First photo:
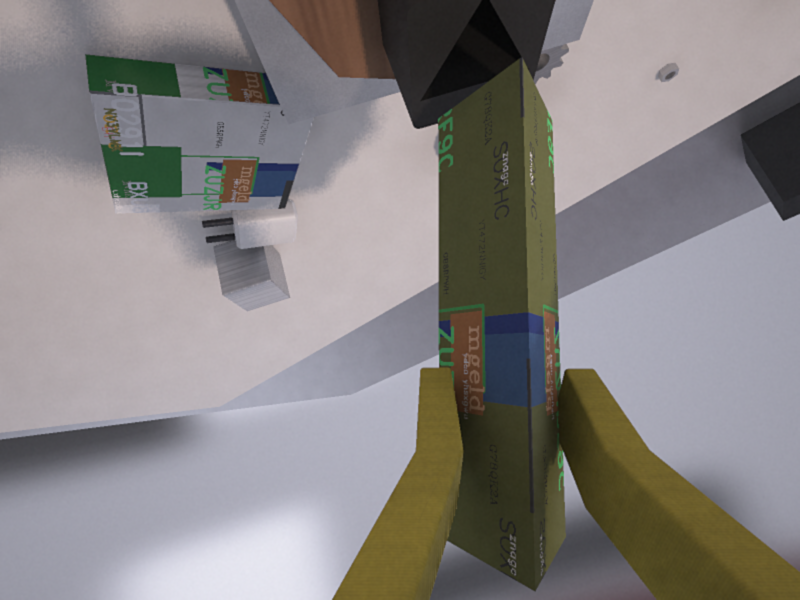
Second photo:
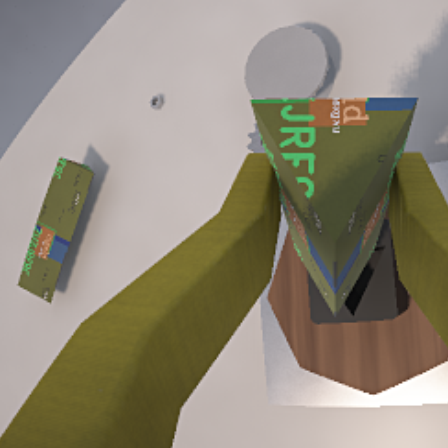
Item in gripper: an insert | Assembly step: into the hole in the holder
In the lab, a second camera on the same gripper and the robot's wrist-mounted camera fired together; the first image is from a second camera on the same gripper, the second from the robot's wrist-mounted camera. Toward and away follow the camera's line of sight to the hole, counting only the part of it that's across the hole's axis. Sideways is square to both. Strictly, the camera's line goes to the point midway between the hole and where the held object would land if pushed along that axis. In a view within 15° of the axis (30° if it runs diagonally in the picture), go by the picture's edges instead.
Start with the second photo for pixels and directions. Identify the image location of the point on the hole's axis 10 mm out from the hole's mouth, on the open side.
(343, 272)
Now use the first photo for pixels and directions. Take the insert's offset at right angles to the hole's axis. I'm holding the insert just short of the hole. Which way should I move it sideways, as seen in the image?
Left.
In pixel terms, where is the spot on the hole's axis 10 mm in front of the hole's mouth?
(490, 86)
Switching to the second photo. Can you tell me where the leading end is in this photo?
(335, 271)
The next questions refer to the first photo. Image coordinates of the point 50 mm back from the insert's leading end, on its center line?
(506, 284)
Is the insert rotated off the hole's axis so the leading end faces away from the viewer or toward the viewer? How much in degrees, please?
toward, 3.5 degrees
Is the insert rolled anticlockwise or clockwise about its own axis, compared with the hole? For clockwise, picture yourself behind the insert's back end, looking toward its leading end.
clockwise
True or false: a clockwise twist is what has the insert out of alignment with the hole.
True
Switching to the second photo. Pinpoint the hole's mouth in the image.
(349, 272)
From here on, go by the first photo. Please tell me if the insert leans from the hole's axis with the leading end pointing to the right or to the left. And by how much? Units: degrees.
right, 20.6 degrees
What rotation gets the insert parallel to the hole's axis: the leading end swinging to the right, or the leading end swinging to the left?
left
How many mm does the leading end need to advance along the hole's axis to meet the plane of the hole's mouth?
15.1 mm
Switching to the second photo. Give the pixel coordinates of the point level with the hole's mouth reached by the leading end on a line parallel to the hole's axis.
(345, 270)
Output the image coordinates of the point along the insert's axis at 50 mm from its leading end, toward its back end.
(335, 238)
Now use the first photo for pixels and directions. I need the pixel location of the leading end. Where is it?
(502, 101)
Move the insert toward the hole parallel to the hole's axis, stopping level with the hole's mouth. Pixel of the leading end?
(483, 59)
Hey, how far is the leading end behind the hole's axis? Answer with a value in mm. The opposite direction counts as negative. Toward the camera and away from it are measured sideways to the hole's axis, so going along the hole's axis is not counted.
1.6
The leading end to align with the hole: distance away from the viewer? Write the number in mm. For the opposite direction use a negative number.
-1.6
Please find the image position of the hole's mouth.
(477, 59)
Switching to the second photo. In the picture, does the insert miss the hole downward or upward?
It misses upward in the picture.
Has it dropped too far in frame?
No
